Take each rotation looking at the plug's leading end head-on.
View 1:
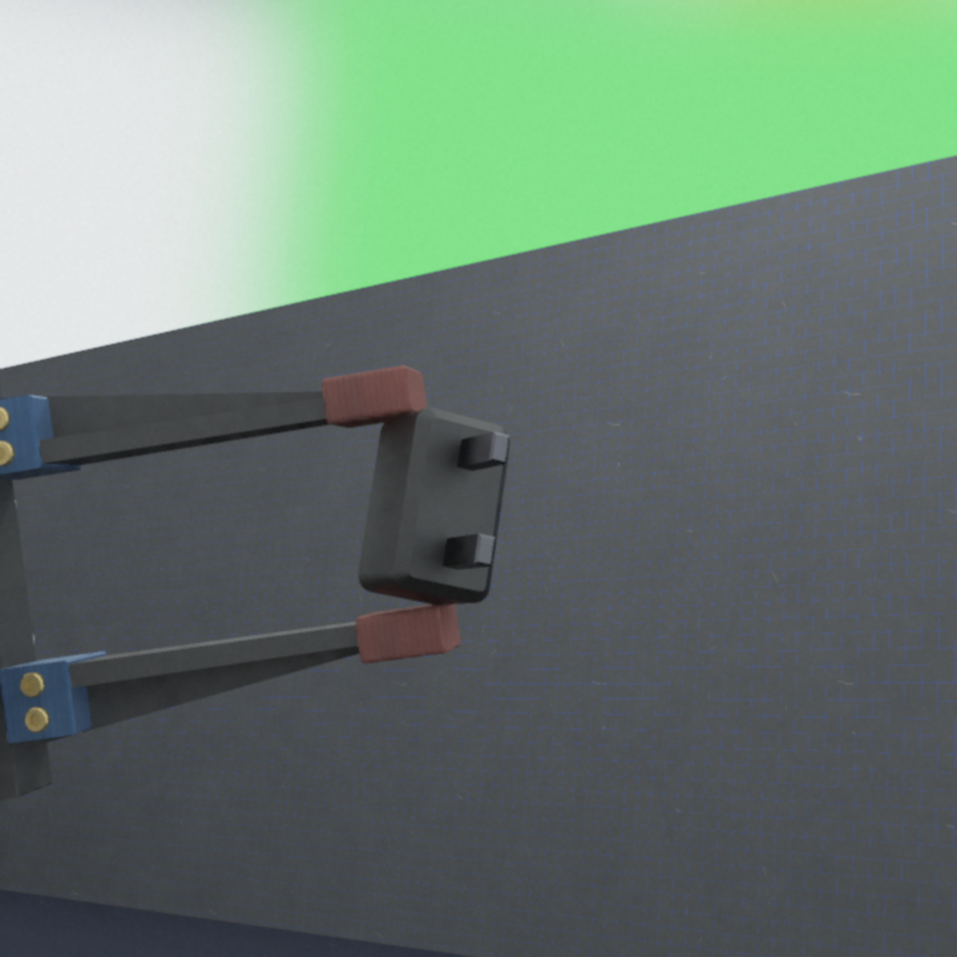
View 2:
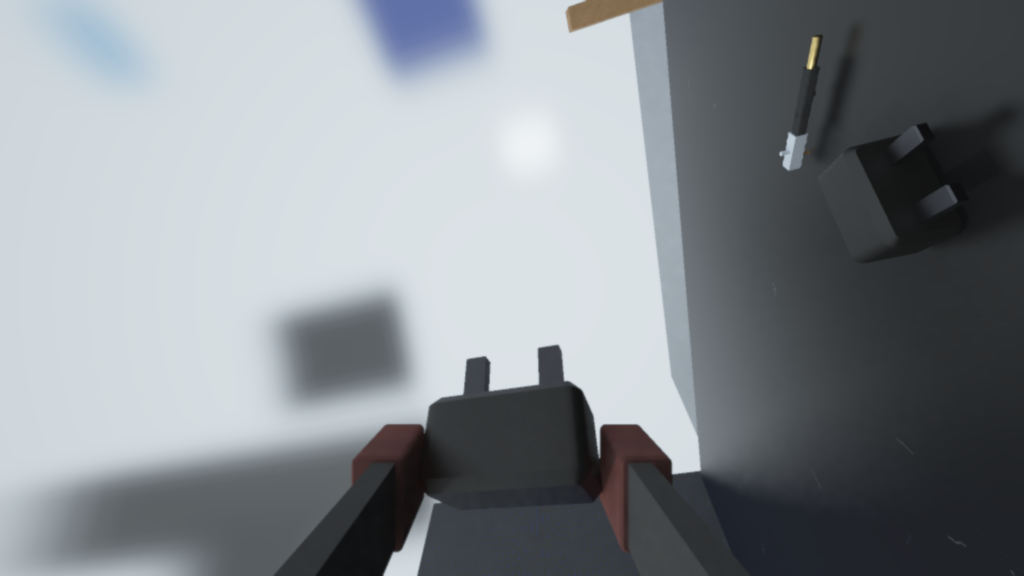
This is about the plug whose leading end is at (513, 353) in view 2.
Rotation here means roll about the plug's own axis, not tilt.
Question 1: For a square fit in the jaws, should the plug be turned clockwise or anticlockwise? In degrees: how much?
Anticlockwise, 18.3 degrees

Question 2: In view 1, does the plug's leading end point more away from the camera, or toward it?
Toward
